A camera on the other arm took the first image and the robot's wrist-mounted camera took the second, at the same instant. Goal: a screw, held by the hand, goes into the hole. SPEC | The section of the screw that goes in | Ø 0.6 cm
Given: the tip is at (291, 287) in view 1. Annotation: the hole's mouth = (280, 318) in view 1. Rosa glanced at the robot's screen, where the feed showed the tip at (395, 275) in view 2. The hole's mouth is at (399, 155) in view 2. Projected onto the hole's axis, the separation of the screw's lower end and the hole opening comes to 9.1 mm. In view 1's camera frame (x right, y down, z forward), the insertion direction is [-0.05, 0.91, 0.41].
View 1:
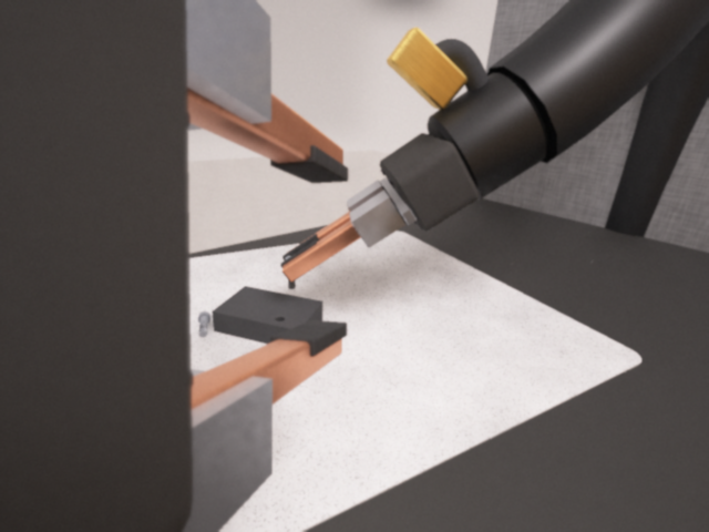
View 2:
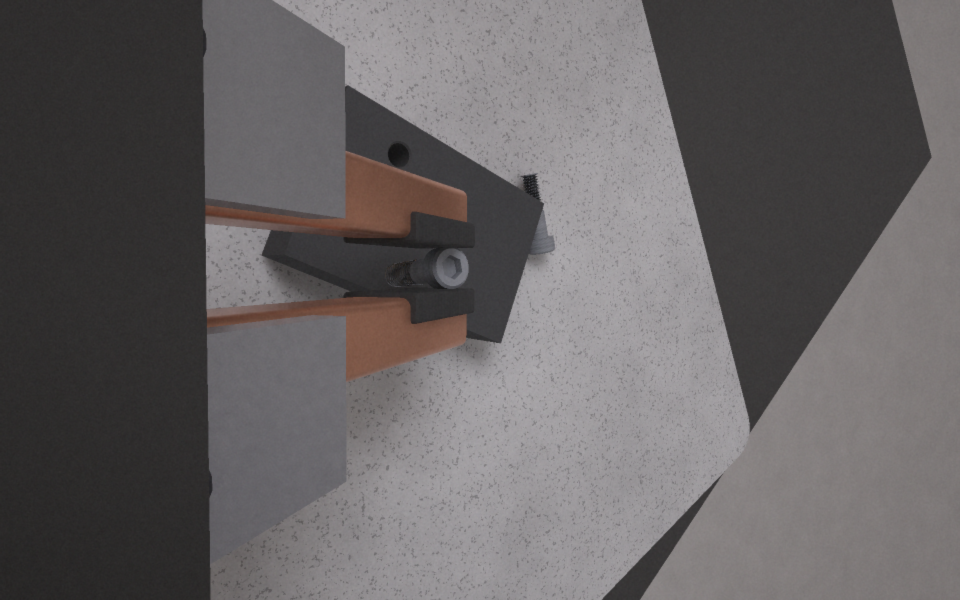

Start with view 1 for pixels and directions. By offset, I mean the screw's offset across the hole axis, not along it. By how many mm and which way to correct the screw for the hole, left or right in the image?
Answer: 9.1 mm left
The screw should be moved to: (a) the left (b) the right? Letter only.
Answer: a
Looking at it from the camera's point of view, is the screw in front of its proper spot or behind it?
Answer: behind
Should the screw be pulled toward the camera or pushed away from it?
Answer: pulled
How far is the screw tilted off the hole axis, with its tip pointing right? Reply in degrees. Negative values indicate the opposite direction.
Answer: 0
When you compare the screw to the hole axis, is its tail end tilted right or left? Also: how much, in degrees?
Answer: 0 deg
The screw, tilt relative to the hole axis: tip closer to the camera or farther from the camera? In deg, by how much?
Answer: farther, 5 deg
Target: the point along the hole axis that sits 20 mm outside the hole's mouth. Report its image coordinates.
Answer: (279, 293)
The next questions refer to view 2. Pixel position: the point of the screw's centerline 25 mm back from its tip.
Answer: (450, 267)
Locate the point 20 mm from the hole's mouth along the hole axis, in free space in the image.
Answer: (440, 143)
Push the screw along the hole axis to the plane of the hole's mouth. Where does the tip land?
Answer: (378, 274)
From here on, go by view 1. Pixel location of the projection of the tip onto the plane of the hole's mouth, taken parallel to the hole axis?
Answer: (291, 297)
